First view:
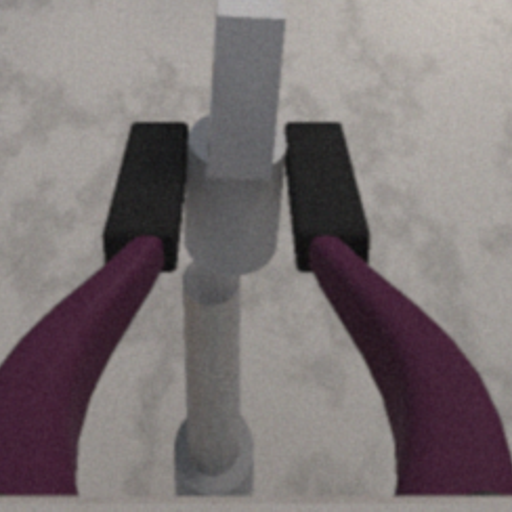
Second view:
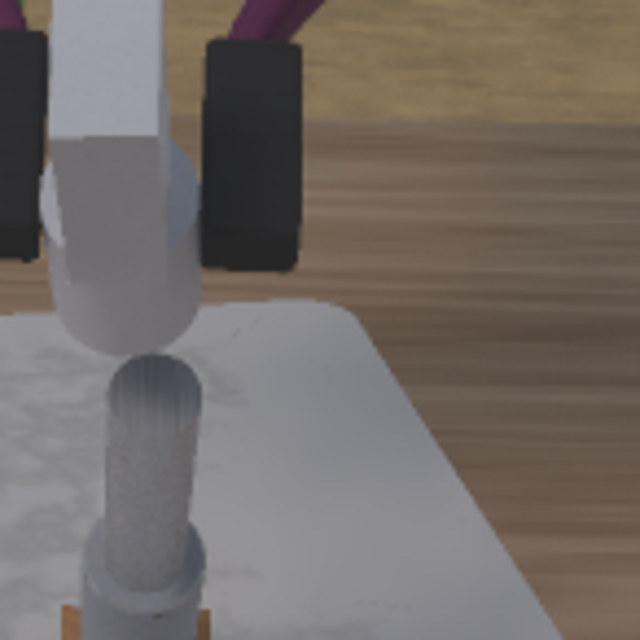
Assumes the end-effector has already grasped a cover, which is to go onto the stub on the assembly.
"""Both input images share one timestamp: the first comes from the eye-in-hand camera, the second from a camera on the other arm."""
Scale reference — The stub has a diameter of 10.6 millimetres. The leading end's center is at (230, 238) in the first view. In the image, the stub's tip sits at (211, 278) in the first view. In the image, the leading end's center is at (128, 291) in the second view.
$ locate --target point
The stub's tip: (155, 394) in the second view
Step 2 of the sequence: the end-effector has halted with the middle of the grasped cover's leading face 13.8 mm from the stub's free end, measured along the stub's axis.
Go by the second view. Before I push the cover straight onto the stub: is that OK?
Not yet. Swing the cover's rear end 3.7 degrees right and 3.2 degrees to the far side, pivoting on its leading end. Move the cover 4 mm right and 5 mm to the near side. Then push it straight on.
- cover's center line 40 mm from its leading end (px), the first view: (246, 17)
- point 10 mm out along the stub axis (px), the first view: (210, 233)
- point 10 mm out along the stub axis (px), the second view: (158, 348)
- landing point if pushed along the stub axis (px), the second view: (125, 357)
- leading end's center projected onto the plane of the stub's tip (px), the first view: (230, 301)
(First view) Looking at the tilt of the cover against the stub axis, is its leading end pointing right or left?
left
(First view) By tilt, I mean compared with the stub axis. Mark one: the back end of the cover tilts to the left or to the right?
right
